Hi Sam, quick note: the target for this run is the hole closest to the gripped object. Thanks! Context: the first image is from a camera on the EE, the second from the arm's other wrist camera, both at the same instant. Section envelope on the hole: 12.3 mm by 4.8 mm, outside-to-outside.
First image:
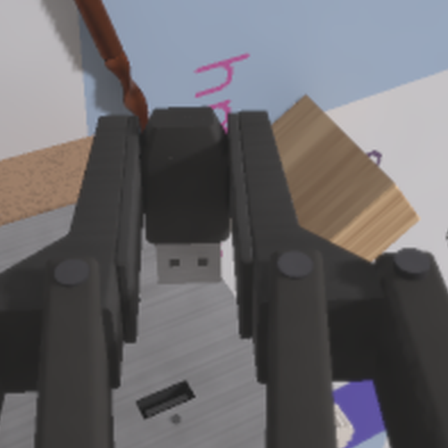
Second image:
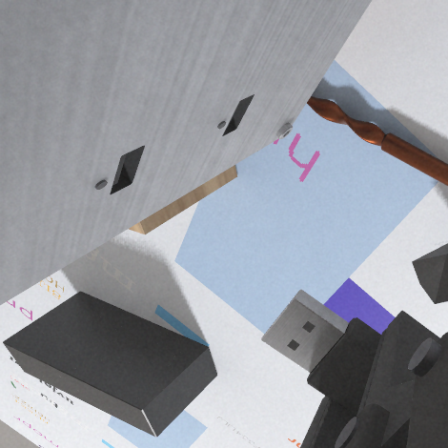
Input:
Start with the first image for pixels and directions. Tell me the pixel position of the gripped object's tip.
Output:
[189, 275]
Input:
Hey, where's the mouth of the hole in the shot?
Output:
[165, 399]
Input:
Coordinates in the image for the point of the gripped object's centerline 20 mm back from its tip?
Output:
[186, 194]
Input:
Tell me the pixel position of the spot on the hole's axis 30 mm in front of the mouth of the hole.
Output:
[172, 307]
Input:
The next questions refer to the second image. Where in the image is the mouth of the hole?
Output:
[127, 170]
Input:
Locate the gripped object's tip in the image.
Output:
[280, 313]
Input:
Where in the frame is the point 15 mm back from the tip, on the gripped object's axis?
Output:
[342, 356]
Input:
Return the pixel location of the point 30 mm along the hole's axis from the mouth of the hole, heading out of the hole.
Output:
[258, 286]
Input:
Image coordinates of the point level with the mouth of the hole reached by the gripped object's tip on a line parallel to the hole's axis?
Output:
[127, 180]
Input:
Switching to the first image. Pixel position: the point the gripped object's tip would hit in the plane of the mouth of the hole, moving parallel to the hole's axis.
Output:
[179, 389]
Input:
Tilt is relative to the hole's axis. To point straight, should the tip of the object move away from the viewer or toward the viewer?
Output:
away
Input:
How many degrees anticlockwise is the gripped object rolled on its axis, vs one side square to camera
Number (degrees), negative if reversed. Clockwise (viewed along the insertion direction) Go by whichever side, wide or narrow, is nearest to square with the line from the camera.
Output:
-1
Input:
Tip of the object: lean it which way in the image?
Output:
Left
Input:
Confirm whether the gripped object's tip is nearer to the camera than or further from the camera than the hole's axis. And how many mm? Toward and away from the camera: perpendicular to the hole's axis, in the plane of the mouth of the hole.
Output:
2.6 mm further
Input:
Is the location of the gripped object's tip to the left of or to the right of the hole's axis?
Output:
right
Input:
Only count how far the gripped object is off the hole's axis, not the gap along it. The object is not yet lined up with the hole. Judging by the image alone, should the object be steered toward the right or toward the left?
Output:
Toward the left
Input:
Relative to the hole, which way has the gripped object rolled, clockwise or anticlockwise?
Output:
clockwise
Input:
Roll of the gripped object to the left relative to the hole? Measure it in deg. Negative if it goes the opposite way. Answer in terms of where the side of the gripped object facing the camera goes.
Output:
27
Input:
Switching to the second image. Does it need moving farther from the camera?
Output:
No.
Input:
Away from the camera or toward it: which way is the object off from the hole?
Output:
away
